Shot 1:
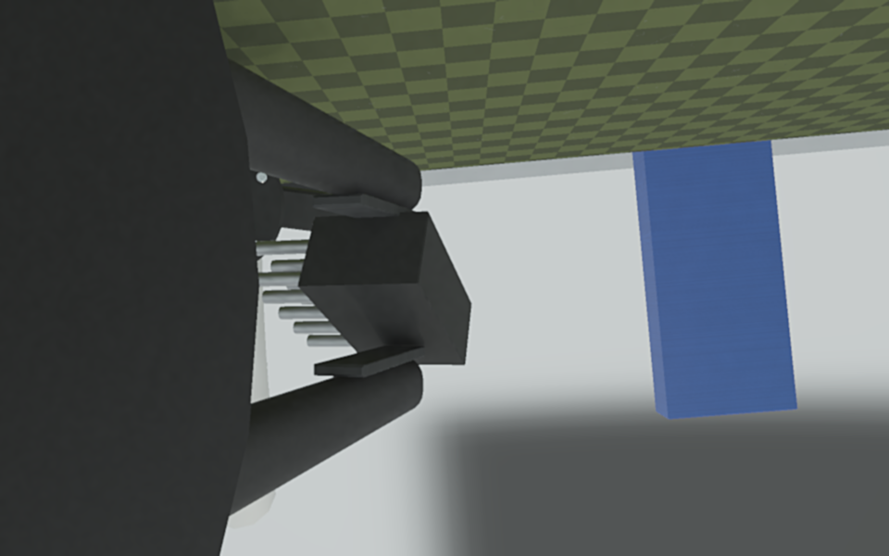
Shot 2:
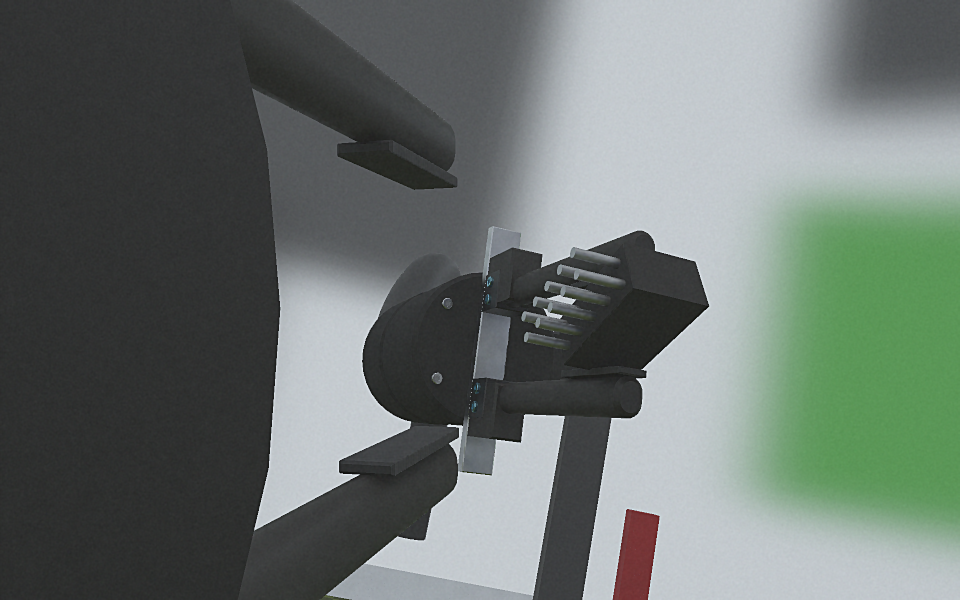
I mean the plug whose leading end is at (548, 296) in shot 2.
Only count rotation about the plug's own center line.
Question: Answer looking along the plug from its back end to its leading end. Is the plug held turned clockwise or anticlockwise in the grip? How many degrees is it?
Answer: clockwise, 29°
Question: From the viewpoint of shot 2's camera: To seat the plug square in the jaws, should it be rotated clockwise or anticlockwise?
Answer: clockwise
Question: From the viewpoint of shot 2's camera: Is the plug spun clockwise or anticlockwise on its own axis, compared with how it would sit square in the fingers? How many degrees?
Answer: anticlockwise, 29°
